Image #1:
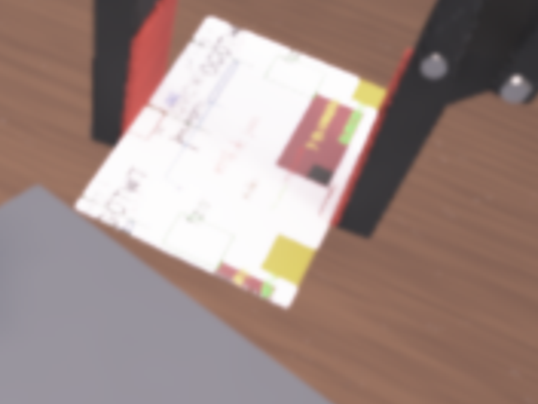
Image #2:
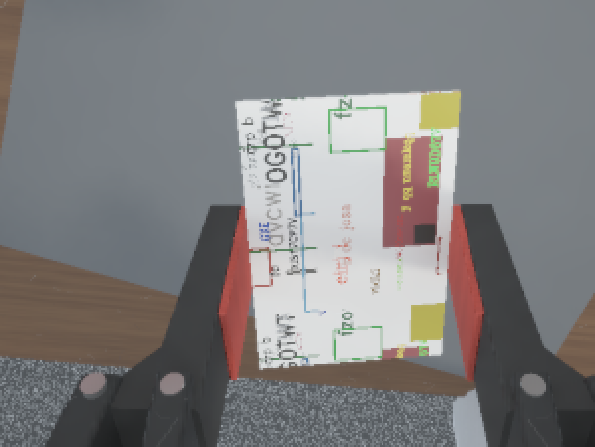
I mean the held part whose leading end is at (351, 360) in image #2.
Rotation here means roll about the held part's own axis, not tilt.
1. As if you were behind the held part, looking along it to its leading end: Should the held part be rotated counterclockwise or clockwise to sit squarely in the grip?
clockwise

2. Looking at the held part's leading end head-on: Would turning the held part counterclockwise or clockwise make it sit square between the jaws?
counterclockwise

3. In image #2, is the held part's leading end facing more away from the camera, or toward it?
away

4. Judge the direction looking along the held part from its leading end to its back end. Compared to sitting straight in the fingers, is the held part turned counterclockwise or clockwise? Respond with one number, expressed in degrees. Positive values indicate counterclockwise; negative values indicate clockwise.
-6

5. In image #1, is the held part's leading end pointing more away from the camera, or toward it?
toward

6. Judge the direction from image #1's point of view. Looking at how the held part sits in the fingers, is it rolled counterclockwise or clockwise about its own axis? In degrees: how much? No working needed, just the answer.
6° clockwise
